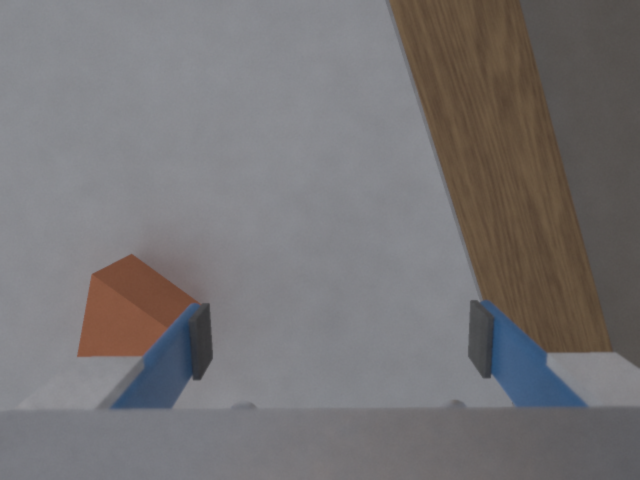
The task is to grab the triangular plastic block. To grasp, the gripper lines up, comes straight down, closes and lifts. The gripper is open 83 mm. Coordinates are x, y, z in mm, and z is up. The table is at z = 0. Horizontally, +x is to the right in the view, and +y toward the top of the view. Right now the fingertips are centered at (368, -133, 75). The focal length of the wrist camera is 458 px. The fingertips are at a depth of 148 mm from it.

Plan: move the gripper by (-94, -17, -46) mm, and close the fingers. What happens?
It's held firmly, and lifts cleanly.
